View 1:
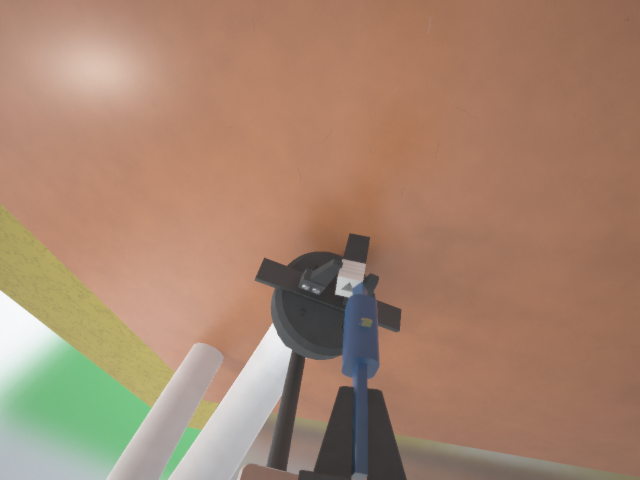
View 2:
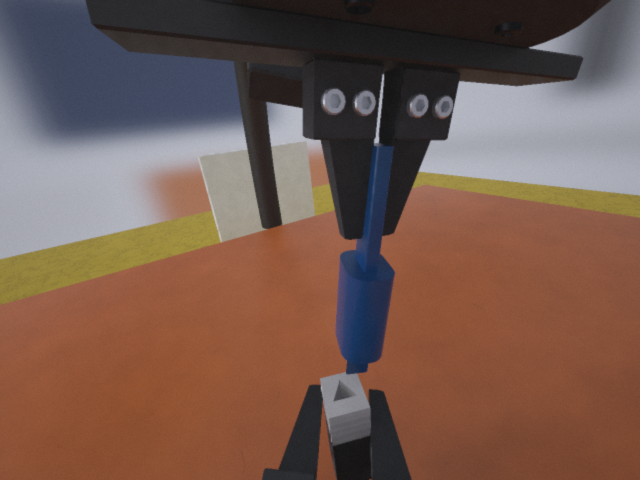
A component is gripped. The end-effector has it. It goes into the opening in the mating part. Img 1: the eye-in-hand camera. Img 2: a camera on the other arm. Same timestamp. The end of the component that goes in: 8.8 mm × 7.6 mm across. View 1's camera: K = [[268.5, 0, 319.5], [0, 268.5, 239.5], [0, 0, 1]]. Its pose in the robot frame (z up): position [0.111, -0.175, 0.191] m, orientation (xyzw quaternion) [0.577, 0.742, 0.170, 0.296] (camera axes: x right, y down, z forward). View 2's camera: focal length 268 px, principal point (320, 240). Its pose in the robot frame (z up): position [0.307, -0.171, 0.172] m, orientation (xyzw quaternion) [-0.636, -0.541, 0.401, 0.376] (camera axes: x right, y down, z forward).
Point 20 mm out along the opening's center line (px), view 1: (342, 314)
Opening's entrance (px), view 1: (348, 288)
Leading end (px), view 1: (360, 286)
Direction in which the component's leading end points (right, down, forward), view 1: [0.12, -0.64, 0.76]
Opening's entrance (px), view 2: (343, 392)
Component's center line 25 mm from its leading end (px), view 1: (360, 322)
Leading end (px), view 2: (354, 368)

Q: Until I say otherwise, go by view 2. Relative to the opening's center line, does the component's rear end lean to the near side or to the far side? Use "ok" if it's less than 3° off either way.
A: ok
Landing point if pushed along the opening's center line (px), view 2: (355, 373)
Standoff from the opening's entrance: 2.4 mm

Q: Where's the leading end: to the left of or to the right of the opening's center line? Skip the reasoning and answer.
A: Right
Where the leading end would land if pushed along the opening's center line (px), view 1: (361, 283)
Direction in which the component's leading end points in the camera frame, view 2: [-0.02, 0.91, 0.40]
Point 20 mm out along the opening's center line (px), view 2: (339, 353)
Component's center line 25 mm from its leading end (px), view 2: (359, 320)

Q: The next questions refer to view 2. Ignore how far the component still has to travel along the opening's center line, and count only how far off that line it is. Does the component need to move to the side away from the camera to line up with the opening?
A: No

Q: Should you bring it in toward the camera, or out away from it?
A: In toward the camera

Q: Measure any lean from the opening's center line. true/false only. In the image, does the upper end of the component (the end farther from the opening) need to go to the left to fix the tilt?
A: true

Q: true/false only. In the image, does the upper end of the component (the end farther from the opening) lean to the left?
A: false
